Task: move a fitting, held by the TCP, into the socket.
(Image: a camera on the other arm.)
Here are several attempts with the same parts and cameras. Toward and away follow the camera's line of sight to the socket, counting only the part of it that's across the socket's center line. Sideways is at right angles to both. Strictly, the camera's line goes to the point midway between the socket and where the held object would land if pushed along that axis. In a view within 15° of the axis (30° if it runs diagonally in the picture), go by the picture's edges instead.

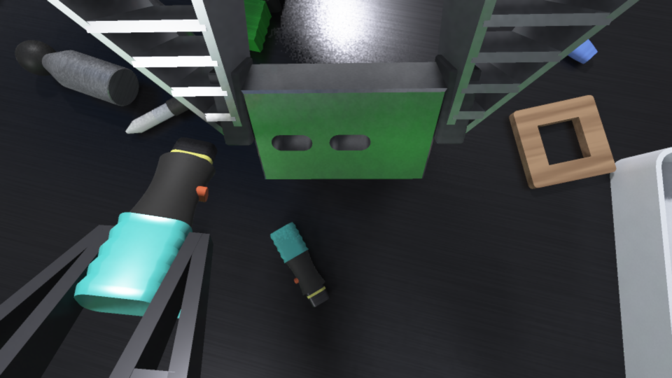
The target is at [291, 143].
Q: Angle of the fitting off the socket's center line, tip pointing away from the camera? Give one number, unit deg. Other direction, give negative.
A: 0.0
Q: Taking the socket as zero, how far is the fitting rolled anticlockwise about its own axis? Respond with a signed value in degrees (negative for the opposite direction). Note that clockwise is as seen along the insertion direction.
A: -16.2
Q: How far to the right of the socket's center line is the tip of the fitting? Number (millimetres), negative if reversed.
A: -26
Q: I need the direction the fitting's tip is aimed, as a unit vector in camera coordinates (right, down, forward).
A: [0.01, -0.74, 0.67]
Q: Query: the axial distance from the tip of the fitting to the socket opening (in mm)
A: 6

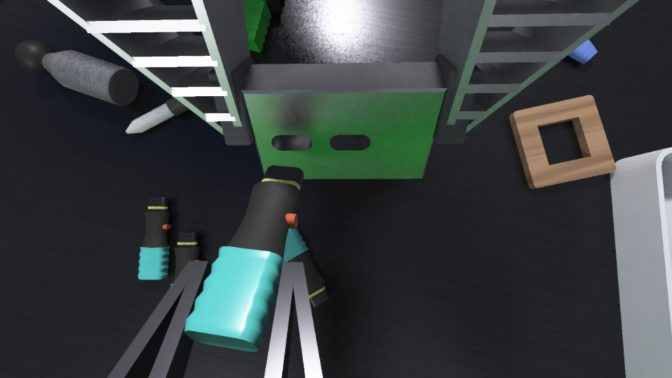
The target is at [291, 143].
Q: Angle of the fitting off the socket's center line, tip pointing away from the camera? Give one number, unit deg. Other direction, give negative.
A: -2.4
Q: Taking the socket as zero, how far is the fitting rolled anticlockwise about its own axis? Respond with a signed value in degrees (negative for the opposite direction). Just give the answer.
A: 0.7
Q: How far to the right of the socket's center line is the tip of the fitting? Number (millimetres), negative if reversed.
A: 0
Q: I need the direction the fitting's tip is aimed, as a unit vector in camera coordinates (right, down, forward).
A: [0.16, -0.74, 0.66]
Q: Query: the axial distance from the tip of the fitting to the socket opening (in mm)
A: 11

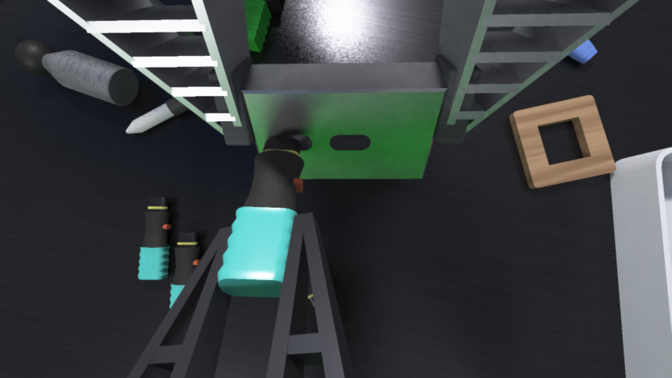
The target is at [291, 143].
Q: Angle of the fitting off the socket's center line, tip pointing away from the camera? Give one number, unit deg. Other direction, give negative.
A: 0.0
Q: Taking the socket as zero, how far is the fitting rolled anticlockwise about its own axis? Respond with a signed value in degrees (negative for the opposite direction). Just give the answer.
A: -3.6
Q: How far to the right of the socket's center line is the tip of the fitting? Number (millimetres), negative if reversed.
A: -3
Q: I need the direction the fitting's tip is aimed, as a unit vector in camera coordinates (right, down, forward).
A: [0.01, -0.74, 0.67]
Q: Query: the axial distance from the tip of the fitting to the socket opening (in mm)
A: 1

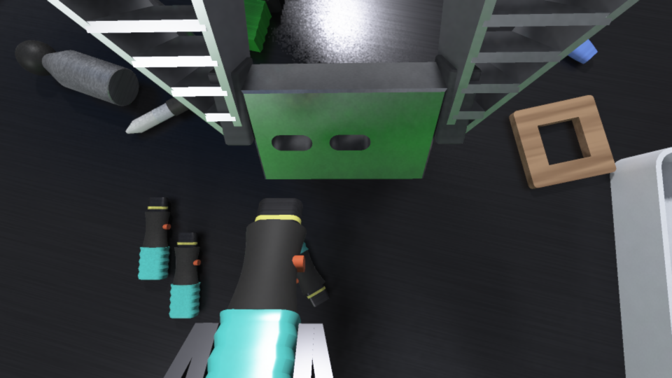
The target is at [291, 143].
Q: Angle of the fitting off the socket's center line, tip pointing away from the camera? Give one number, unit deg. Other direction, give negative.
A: 0.0
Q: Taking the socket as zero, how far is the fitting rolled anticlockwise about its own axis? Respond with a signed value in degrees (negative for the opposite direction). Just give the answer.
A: 0.0
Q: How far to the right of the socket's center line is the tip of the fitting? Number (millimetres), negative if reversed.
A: 0
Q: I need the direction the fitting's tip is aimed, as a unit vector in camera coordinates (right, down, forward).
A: [0.01, -0.74, 0.67]
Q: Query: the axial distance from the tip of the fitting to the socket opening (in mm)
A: 25

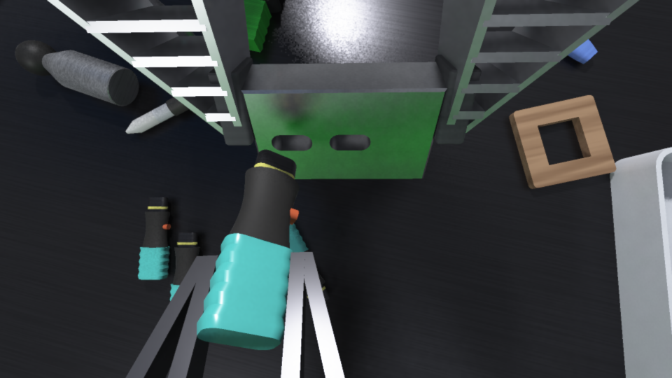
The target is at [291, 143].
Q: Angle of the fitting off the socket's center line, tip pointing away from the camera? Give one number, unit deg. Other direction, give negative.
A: 0.0
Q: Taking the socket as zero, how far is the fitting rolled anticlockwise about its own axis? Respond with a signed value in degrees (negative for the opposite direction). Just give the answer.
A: -31.0
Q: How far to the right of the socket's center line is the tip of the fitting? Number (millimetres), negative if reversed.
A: -3
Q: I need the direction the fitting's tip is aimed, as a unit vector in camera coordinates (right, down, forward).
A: [0.01, -0.74, 0.67]
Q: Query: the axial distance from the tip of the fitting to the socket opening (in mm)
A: 12

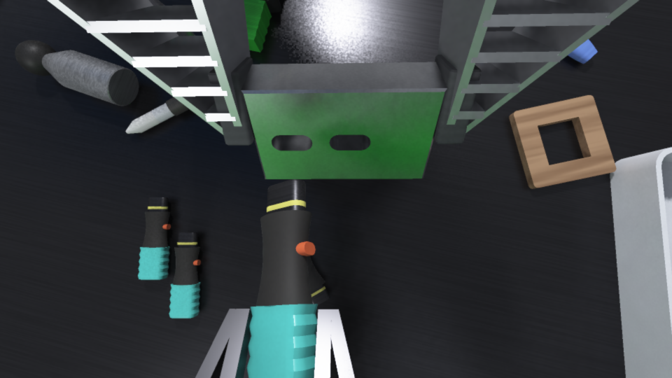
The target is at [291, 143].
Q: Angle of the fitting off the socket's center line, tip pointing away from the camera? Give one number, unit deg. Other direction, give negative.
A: -19.9
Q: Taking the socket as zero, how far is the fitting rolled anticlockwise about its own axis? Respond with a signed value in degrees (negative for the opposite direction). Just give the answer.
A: 31.1
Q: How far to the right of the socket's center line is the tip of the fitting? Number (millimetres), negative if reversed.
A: 1
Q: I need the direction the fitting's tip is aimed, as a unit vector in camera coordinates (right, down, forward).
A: [-0.04, -0.93, 0.36]
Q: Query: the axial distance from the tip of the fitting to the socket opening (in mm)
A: 21

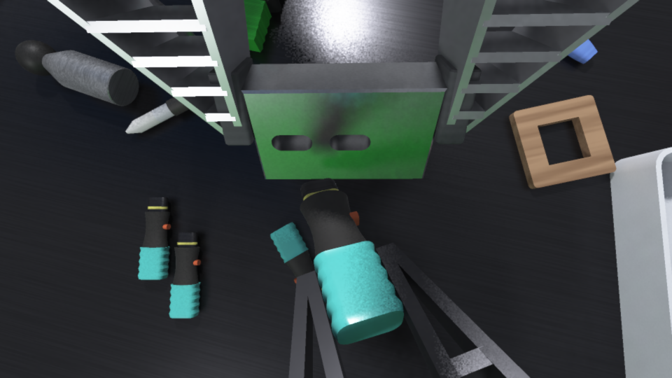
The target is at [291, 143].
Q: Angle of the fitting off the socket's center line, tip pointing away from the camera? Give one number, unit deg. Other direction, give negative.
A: 10.5
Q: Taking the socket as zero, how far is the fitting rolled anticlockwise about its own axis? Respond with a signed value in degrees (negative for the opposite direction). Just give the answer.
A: 0.2
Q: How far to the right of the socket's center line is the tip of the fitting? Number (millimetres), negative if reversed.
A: 10
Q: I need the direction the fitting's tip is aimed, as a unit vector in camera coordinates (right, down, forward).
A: [-0.27, -0.62, 0.74]
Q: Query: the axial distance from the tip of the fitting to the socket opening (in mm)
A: 10

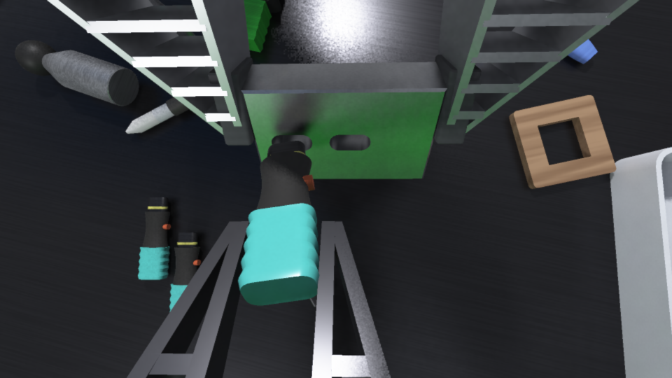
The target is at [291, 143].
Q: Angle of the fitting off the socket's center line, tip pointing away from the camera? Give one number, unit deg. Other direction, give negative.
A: 7.0
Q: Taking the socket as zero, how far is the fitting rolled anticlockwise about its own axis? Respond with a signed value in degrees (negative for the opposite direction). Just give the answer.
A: 5.0
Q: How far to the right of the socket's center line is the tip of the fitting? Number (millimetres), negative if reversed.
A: -1
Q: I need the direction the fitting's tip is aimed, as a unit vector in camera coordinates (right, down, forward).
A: [-0.09, -0.67, 0.74]
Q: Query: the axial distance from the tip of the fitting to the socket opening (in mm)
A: 4
